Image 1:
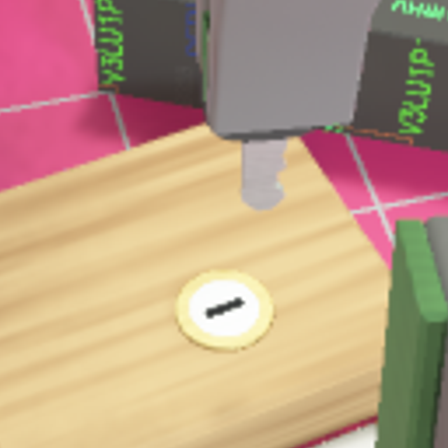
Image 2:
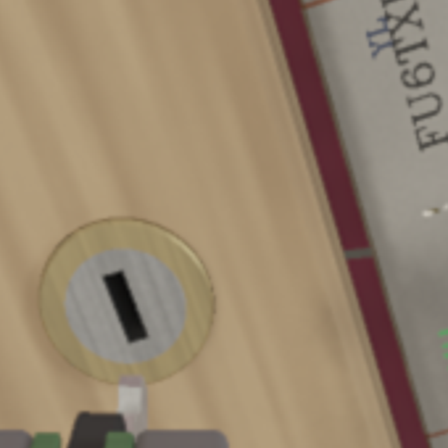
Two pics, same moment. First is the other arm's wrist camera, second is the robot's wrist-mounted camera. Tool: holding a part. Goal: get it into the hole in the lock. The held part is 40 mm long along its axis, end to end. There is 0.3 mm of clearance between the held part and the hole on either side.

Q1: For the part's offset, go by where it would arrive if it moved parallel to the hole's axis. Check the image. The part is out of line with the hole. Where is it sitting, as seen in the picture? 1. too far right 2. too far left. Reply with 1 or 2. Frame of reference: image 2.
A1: 1

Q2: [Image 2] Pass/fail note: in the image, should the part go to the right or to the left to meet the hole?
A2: To the left

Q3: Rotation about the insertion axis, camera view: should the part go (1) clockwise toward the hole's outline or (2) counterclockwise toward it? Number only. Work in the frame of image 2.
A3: 2

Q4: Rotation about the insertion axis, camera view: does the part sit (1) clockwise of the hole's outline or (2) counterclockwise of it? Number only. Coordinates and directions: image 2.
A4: 1

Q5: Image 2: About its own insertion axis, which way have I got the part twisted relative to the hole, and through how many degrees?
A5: Clockwise, through 18 degrees.

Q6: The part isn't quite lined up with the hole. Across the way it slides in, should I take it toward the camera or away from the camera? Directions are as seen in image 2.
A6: away

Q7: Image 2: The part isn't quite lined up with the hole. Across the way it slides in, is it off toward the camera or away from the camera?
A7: toward

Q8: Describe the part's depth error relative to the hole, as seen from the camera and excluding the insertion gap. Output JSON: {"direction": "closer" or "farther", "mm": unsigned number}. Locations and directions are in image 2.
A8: {"direction": "closer", "mm": 7}
